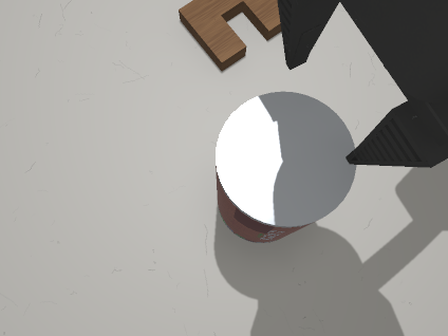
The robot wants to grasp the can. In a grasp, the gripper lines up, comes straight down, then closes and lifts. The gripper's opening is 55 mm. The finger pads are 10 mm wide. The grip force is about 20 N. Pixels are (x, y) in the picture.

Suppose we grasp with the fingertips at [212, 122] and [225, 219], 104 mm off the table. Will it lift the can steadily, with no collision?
No
